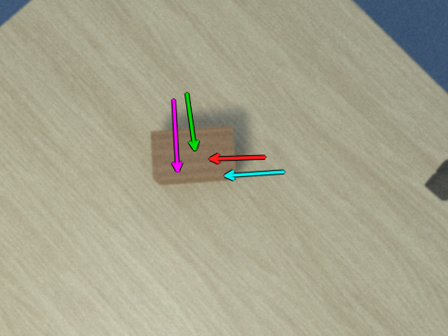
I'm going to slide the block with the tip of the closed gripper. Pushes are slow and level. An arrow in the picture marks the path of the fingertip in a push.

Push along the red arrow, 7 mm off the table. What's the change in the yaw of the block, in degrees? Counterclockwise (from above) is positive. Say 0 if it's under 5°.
0

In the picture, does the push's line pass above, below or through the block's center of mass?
Through it

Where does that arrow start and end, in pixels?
From (264, 157) to (210, 158)
